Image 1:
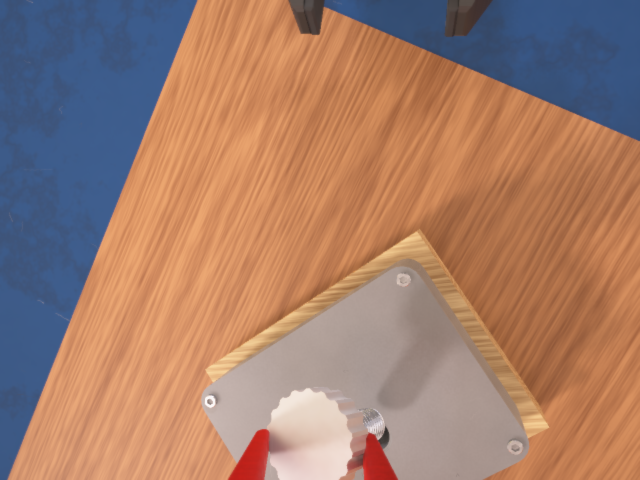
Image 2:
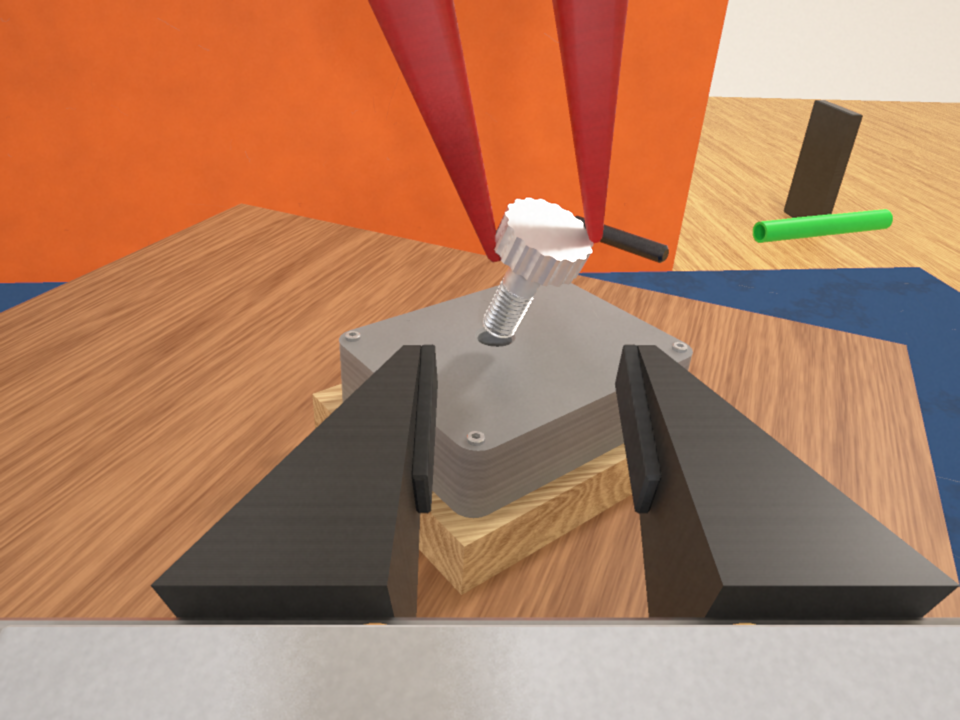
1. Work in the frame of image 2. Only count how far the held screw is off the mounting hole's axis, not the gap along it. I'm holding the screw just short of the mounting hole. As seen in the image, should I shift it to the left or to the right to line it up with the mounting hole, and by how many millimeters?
To the left, 0.7 mm

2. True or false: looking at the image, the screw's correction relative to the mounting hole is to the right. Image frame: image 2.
False

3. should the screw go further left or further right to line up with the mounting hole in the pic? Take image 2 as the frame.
further left

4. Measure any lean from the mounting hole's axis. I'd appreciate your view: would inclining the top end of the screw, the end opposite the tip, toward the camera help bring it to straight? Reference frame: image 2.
No

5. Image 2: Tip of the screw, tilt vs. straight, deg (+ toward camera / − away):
-14°

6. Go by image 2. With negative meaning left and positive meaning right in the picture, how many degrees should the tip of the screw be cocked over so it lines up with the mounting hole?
18°

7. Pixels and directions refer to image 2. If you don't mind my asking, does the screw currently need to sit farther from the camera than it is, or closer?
farther

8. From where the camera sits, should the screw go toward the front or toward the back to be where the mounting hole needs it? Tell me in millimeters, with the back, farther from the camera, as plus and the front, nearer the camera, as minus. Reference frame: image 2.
+8.7 mm
